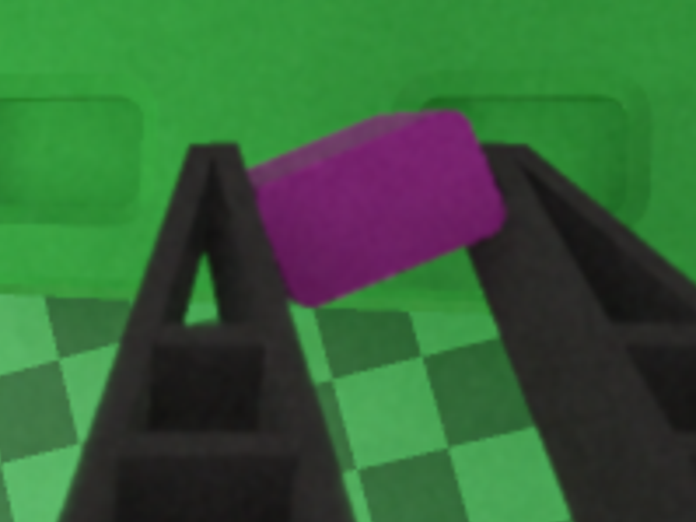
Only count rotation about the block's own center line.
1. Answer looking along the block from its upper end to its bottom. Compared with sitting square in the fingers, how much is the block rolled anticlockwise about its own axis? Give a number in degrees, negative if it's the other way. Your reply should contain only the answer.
23

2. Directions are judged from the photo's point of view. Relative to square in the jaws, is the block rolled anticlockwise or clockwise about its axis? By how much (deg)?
23 degrees anticlockwise

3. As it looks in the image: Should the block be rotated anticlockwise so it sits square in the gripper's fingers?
no

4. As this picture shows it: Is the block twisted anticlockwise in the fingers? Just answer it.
yes
